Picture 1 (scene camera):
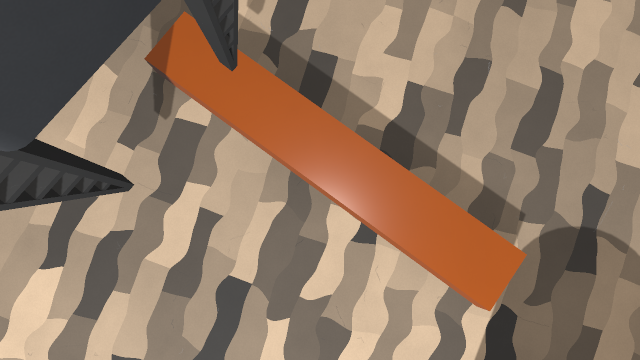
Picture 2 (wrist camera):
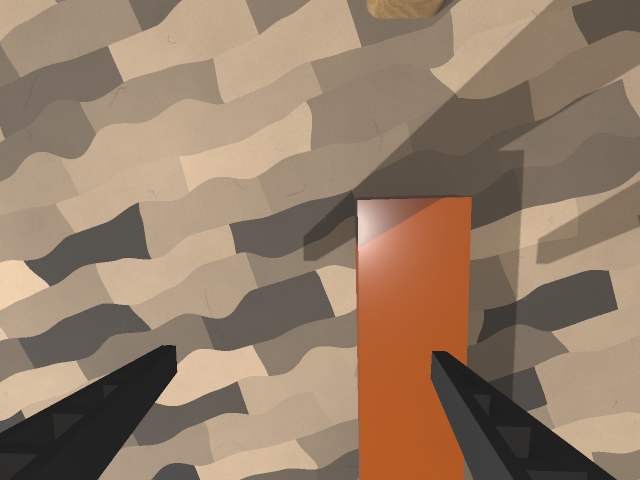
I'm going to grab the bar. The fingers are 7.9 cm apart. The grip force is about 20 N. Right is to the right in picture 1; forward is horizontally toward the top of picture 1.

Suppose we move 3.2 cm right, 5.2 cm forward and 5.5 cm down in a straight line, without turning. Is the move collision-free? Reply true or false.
false
